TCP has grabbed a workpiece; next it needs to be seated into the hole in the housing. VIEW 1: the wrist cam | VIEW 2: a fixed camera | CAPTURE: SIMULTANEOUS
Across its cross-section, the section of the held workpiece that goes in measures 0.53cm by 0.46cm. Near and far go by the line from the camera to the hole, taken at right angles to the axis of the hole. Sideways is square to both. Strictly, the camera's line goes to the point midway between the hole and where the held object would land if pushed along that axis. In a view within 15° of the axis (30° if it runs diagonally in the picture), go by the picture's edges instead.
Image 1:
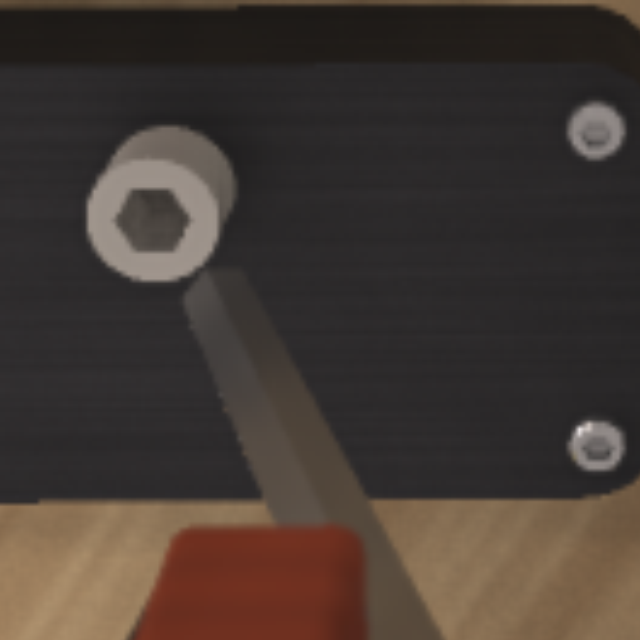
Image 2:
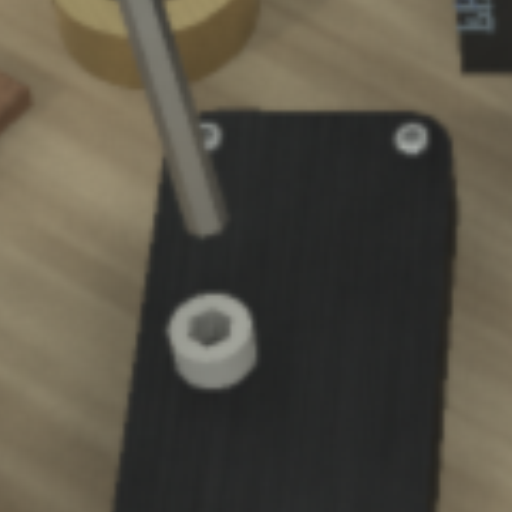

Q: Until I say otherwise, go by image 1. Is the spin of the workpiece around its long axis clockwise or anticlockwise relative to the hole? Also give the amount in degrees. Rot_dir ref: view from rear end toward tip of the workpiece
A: Clockwise, 12°
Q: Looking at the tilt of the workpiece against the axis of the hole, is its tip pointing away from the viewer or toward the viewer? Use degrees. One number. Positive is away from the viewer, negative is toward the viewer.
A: 18
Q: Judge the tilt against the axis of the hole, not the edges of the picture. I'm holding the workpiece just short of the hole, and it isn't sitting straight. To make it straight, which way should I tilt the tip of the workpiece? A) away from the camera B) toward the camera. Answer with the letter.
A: B
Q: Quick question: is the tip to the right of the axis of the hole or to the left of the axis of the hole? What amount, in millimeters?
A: Right, 6.9 mm
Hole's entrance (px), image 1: (152, 220)
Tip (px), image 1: (218, 299)
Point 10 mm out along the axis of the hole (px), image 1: (119, 283)
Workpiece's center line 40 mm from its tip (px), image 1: (330, 534)
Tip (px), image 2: (209, 227)
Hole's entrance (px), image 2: (210, 327)
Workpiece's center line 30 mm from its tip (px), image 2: (147, 23)
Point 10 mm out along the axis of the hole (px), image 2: (200, 282)
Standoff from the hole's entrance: 11.5 mm
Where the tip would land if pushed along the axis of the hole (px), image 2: (219, 279)
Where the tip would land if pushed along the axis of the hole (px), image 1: (248, 225)
